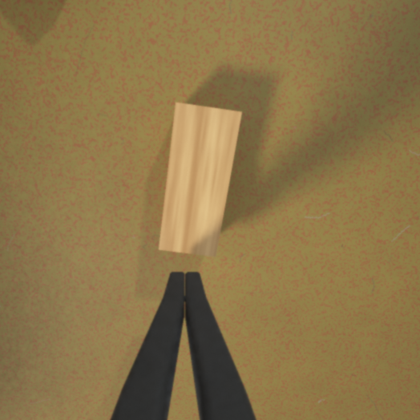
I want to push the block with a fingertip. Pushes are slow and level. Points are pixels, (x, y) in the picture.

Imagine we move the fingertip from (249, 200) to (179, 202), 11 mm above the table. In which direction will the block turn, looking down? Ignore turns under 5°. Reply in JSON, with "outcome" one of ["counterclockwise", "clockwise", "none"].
{"outcome": "clockwise"}

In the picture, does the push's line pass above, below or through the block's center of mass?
Below it

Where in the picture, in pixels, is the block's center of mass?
(196, 182)
